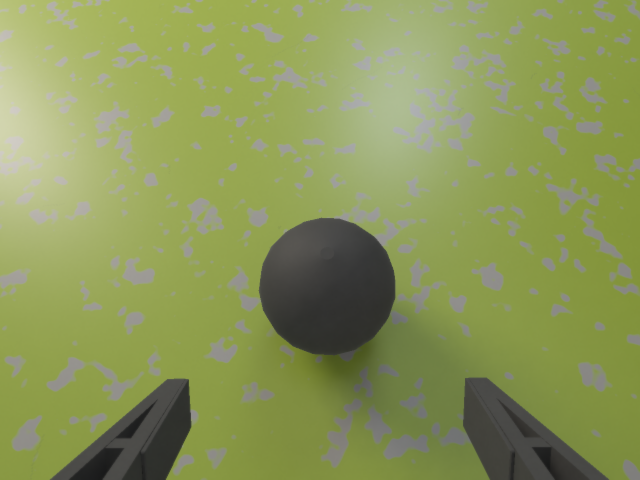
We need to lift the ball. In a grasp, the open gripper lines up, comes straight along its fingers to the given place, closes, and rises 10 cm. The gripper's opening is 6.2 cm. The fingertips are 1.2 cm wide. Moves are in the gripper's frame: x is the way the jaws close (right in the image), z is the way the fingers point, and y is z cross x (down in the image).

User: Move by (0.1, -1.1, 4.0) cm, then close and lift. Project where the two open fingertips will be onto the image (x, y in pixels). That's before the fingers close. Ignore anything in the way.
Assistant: (227, 304) and (432, 302)

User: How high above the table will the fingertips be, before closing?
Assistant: 5.2 cm

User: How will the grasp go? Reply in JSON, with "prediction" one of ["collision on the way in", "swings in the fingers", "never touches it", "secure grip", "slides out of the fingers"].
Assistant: {"prediction": "never touches it"}

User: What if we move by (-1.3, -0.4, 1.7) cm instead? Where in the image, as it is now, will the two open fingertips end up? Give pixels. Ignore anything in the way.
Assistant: (157, 357) and (397, 356)
